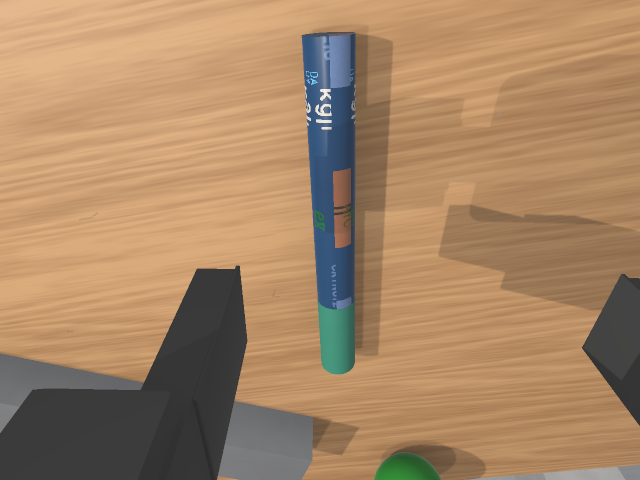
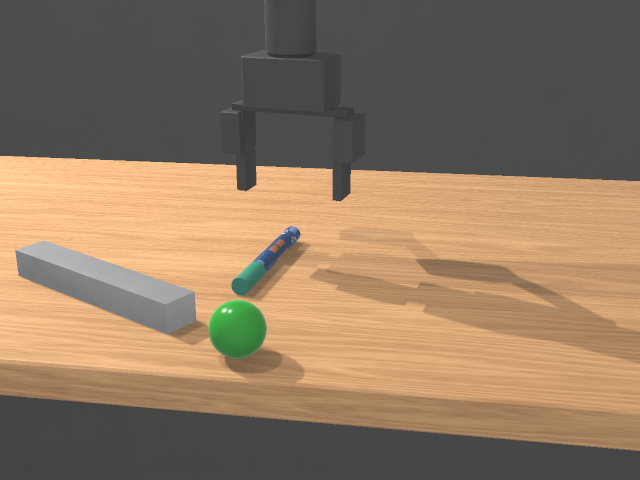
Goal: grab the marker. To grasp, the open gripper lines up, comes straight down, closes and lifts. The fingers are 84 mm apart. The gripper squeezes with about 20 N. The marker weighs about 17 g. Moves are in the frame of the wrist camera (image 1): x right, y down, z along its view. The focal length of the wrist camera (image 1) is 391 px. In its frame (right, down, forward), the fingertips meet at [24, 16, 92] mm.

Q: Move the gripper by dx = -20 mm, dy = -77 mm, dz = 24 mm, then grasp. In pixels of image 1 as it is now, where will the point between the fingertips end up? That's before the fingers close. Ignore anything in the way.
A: [334, 35]

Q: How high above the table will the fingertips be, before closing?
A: 7 mm

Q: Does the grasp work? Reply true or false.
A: true
